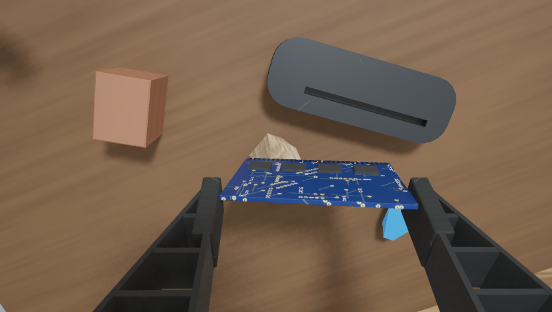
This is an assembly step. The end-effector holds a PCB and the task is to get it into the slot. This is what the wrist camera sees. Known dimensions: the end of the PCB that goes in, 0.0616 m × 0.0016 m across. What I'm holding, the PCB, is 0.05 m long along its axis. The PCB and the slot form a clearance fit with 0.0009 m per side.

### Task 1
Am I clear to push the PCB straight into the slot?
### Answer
Not yet. Swing the PCB's rear end 7 degrees to the right and 2 degrees toward the bottom of the picture, pivoting on its leading end. Turn it 15 degrees clockwise, as seen from its rear end. Shift the PCB 27.3 mm to the right and 19.6 mm toward the top of the picture. Then guide it straight in.
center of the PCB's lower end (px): (316, 161)
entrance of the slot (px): (366, 107)
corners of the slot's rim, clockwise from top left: (305, 86), (427, 120), (425, 127), (303, 93)
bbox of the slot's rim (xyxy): [303, 86, 427, 127]
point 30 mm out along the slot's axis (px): (384, 118)
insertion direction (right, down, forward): [-0.02, -0.28, 0.96]
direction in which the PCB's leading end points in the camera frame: [0.11, -0.24, 0.97]
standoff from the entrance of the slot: 27.4 mm
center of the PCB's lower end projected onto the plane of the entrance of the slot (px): (310, 145)
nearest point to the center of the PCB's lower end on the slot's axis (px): (382, 117)
